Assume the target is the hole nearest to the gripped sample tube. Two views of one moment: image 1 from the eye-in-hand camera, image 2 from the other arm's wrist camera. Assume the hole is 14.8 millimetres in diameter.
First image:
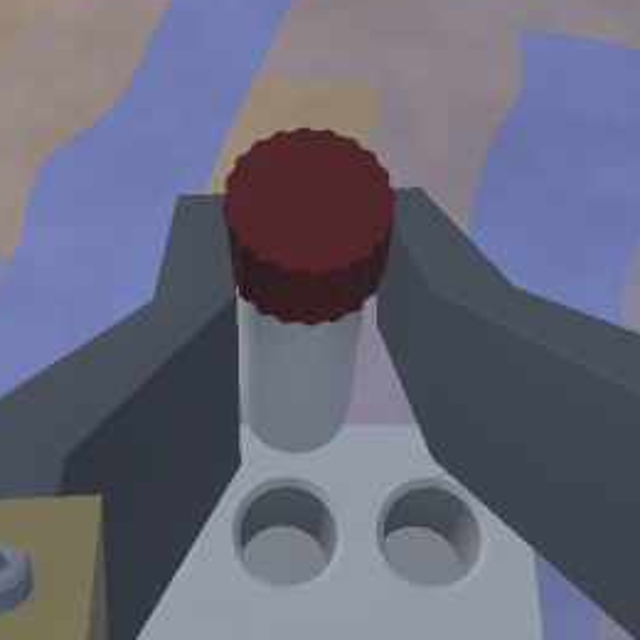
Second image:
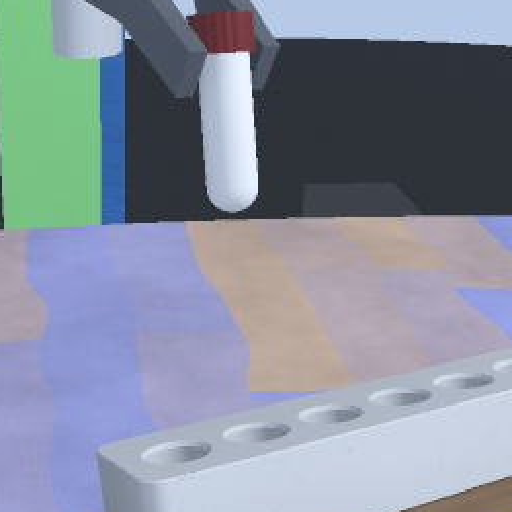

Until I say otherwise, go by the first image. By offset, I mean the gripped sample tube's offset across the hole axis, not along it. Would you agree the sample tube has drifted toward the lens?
Yes
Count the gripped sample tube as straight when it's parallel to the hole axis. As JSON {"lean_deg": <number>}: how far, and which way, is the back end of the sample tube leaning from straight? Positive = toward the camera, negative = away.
{"lean_deg": -3}
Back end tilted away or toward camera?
away
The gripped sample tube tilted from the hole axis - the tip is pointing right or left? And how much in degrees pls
1° right
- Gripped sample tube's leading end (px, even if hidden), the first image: [293, 419]
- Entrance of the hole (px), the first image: [288, 532]
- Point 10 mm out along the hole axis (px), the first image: [291, 511]
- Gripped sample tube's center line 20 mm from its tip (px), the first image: [299, 339]
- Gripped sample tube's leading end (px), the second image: [234, 211]
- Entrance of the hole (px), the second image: [256, 432]
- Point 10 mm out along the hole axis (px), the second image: [252, 393]
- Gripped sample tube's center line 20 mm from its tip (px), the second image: [228, 128]
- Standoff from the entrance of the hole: 54.3 mm
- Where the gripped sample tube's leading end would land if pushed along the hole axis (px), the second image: [256, 427]
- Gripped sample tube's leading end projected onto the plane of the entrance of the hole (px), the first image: [277, 555]
